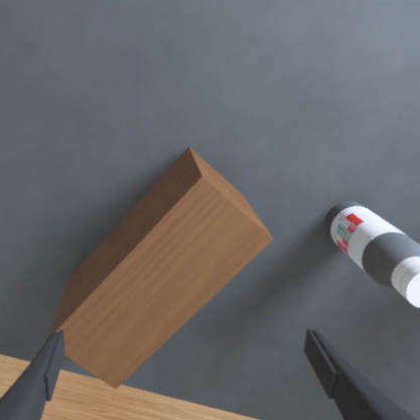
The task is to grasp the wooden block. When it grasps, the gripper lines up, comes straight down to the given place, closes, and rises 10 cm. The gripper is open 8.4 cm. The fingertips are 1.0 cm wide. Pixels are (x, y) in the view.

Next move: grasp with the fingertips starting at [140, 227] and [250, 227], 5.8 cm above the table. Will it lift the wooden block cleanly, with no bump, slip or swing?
No.
